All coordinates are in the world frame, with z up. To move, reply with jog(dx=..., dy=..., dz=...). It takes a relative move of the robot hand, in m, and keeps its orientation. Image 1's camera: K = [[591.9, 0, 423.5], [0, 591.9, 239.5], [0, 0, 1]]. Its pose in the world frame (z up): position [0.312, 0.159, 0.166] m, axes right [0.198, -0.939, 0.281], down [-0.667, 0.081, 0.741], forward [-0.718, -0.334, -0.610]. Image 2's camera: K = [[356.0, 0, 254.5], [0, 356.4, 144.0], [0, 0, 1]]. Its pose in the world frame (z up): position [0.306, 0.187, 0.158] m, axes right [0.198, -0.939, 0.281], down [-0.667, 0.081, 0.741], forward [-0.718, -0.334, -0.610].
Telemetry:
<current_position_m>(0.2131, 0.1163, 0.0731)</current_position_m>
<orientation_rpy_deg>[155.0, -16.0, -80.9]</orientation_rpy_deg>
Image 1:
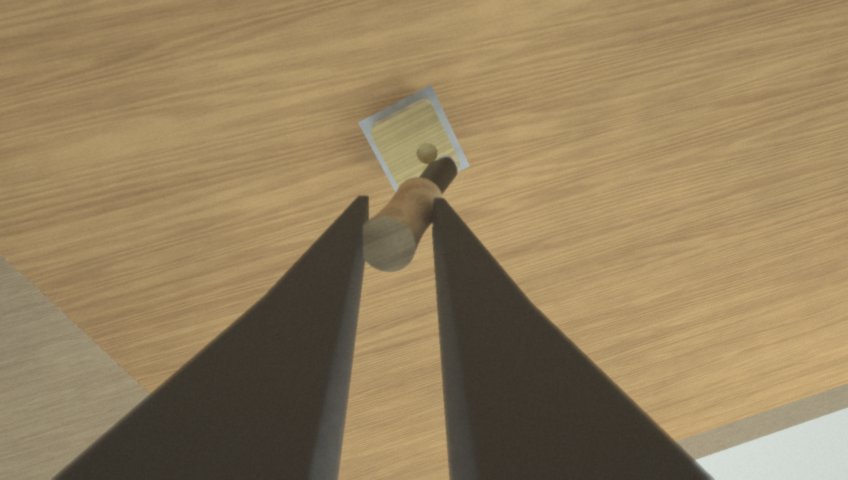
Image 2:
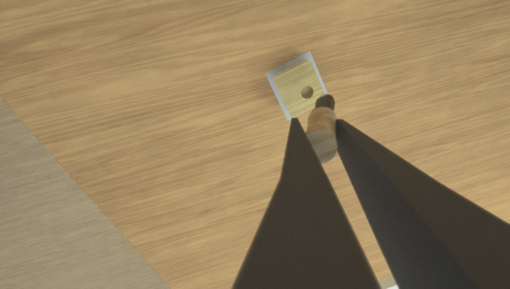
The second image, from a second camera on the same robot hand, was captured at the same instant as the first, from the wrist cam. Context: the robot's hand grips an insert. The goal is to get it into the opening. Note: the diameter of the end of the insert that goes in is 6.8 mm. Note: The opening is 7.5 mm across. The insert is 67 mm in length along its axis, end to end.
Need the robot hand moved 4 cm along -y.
jog(dx=0.0000, dy=-0.0400, dz=0.0000)
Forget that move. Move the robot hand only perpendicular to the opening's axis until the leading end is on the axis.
jog(dx=-0.0030, dy=0.0037, dz=0.0003)
